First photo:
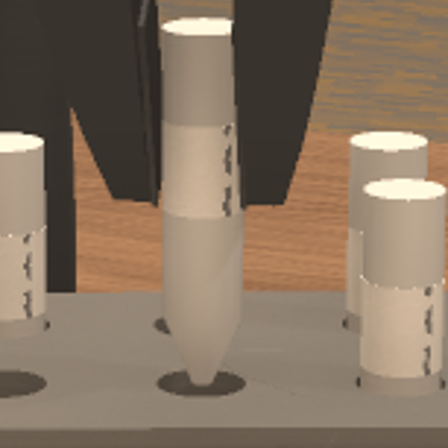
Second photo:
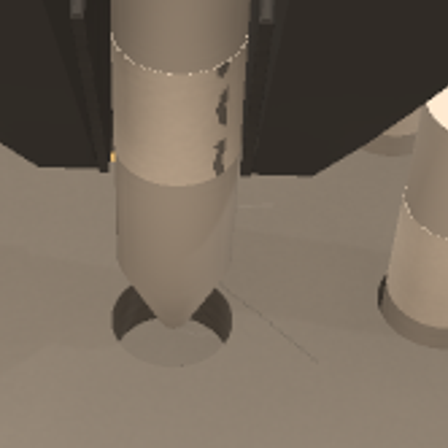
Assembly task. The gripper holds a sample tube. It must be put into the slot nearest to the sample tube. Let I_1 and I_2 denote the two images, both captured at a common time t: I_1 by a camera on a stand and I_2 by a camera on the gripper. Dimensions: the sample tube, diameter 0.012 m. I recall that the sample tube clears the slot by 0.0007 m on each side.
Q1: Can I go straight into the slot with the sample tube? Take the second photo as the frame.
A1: Yes. It's lined up and straight, so push it straight in.
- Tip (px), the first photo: (202, 382)
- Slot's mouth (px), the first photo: (201, 383)
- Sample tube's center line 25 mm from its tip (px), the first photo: (203, 220)
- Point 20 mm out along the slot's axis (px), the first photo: (201, 254)
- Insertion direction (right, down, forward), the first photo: [0.01, 0.96, 0.29]
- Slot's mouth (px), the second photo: (171, 318)
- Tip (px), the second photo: (173, 318)
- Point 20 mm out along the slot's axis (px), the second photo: (174, 192)
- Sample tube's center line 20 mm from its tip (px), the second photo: (176, 191)
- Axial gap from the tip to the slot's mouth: 0.2 mm
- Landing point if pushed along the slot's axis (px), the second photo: (173, 318)
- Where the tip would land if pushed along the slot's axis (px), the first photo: (202, 383)

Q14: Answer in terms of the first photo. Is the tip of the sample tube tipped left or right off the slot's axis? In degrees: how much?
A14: 0°
